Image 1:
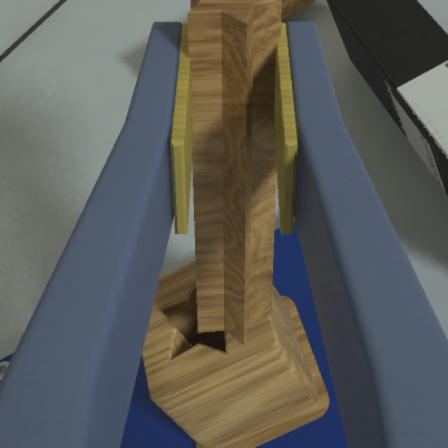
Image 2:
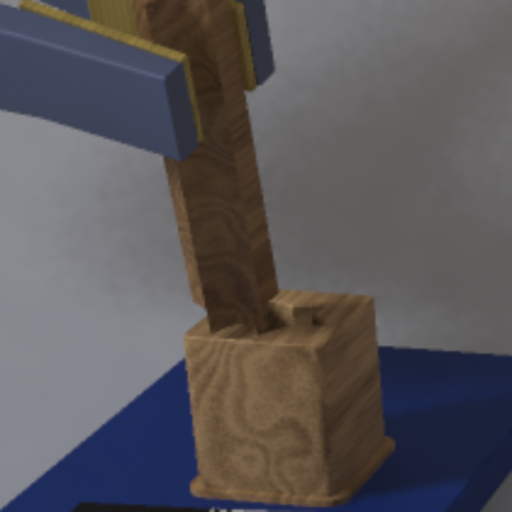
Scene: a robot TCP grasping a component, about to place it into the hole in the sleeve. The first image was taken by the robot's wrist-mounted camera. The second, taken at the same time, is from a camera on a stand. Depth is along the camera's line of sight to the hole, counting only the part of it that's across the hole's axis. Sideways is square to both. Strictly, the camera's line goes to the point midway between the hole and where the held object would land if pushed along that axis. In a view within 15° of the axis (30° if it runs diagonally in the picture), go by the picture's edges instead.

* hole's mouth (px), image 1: (199, 316)
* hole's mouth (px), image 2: (280, 315)
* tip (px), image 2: (236, 308)
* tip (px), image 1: (231, 314)
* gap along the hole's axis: 4 mm
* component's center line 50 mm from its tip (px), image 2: (200, 116)
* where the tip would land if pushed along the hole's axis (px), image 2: (238, 326)
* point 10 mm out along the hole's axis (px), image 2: (276, 269)
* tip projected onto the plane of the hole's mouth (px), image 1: (237, 322)
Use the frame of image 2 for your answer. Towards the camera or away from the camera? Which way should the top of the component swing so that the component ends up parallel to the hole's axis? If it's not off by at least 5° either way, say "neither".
away
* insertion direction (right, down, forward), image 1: [0.35, 0.68, 0.64]
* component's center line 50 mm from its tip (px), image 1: (230, 140)
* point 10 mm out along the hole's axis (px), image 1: (183, 296)
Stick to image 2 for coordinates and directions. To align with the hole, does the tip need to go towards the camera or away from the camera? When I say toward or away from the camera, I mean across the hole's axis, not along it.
away
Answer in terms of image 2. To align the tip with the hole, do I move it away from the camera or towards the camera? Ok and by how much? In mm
away, 5 mm
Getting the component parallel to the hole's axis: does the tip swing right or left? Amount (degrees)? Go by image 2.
left, 3.3°
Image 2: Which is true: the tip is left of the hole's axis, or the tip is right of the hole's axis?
left
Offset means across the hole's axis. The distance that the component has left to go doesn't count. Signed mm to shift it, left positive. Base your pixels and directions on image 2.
-9 mm
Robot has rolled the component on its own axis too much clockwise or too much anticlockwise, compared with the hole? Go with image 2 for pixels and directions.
clockwise
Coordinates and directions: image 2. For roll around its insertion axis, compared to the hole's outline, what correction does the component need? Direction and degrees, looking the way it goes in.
Counterclockwise 13.6°
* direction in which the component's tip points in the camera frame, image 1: [0.00, 0.86, 0.51]
